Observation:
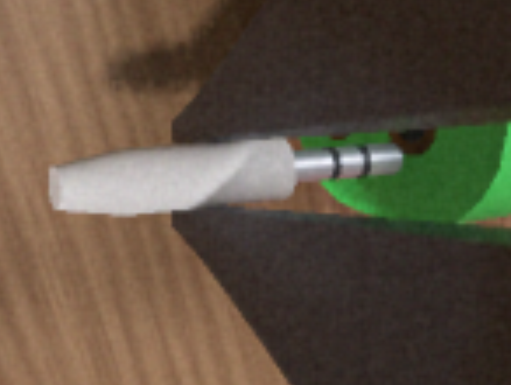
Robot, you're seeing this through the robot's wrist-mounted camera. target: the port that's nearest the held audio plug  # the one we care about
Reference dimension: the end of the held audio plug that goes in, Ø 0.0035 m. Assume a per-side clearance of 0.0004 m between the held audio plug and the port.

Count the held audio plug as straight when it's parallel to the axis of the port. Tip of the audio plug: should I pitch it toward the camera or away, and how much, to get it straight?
Away, 7°
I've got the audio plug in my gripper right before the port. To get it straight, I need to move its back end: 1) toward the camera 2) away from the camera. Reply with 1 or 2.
1
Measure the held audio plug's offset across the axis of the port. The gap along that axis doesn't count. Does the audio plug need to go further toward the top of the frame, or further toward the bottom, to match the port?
Further toward the top
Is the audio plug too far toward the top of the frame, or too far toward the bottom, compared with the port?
Too far toward the bottom
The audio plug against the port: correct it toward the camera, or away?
toward the camera
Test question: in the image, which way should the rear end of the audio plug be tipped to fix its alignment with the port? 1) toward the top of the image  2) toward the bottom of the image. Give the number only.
2
